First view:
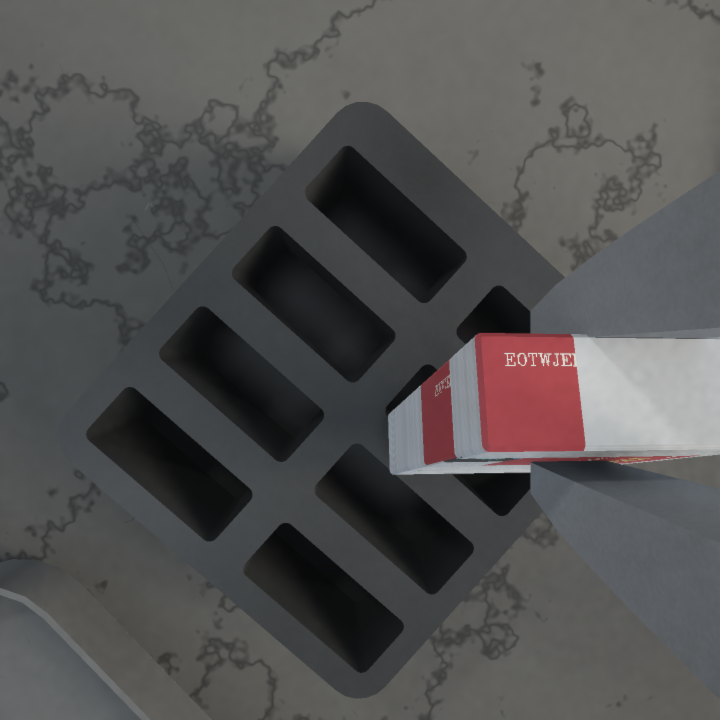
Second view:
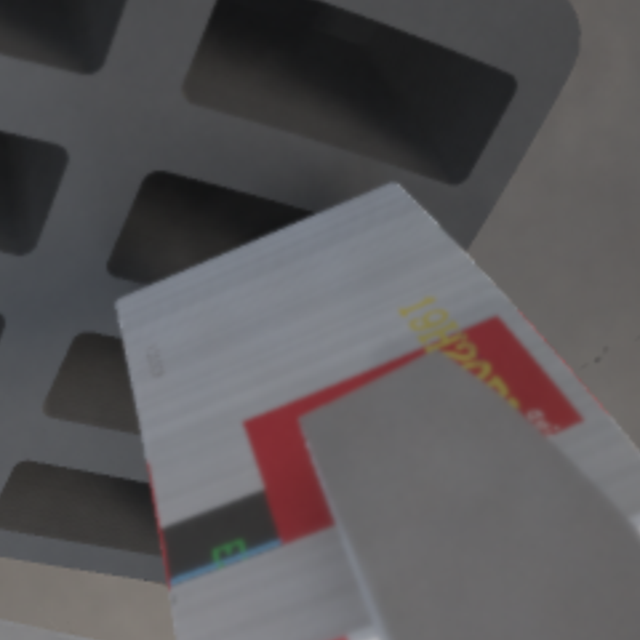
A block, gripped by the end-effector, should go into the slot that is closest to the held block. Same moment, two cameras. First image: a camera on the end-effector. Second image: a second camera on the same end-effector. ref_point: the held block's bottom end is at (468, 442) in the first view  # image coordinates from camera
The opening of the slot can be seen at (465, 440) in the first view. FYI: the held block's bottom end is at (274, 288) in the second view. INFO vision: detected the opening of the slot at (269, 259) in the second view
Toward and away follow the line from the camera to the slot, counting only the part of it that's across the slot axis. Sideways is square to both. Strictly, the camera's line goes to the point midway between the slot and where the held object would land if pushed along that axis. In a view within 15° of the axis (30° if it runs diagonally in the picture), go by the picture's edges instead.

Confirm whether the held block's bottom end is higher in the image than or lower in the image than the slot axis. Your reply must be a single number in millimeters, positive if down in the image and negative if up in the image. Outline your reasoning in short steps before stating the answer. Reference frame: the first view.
Leading end at (468, 442), slot at (465, 440)
Gap along the axis ≈ 8.0 mm
Pushed straight in, it lands at (462, 438)
Its miss has a component of 2.5 px up in the image
Scale that way ≈ 3.1 px/mm
Offset = 2.5 / 3.1 = 0.8 mm
So: -0.8
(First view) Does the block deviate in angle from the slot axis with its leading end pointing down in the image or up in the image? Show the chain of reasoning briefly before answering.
Leading end at (468, 442)
50 mm back along its center line: (534, 421)
If it were straight, that would be at (520, 483)
The difference has a component of 59.9 px up in the image
At about 4.54 px/mm, that's 59.9 / 4.54 = 13.2 mm
Its tail end leans asin(13.2 / 50) = 15° that way, so its leading end points down in the image
So: down
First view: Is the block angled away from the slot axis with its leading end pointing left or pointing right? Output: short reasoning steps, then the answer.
Leading end at (468, 442)
50 mm back along its center line: (534, 421)
If it were straight, that would be at (520, 483)
The difference has a component of 16.6 px right
At about 4.5 px/mm, that's 16.6 / 4.5 = 3.7 mm
Its tail end leans asin(3.7 / 50) = 4° that way, so its leading end points left
So: left
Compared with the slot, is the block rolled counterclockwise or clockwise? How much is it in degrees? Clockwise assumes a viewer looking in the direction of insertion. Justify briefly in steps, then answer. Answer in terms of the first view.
Across its leading end, its midline runs from (466, 415) to (469, 470)
Matched to the slot, that would run from (484, 422) to (451, 463)
So it's rolled about 42° counterclockwise
So: counterclockwise, 42°
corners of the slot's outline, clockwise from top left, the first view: (427, 360), (547, 469), (502, 519), (381, 411)
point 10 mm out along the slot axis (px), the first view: (472, 446)
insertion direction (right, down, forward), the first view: [-0.04, -0.03, 1.00]
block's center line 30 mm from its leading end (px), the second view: (321, 377)
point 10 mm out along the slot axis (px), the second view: (284, 298)
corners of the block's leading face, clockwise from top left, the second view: (119, 301), (392, 184), (421, 277), (157, 387)
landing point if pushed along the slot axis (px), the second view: (263, 257)
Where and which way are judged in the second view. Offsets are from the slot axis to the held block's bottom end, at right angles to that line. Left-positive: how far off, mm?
0.9 mm
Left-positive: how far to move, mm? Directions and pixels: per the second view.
-0.9 mm
